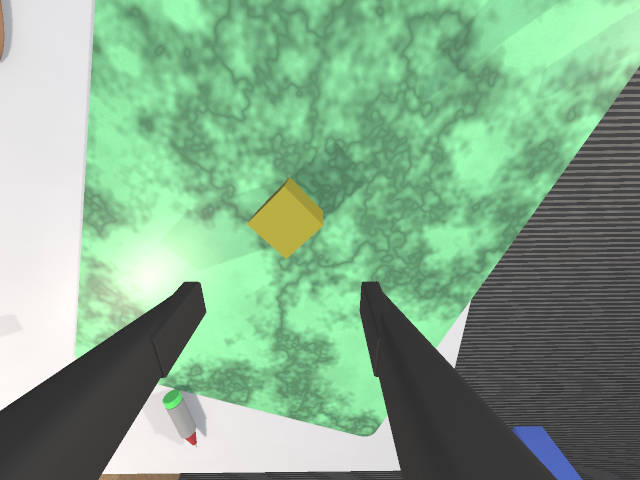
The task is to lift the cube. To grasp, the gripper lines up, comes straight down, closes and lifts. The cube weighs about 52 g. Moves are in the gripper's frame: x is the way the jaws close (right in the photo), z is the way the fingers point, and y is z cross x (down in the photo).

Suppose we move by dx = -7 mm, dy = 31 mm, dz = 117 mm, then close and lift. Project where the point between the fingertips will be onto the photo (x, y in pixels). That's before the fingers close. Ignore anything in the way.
(293, 249)

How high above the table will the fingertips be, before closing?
8 mm

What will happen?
A finger catches its edge, and pushes it aside.
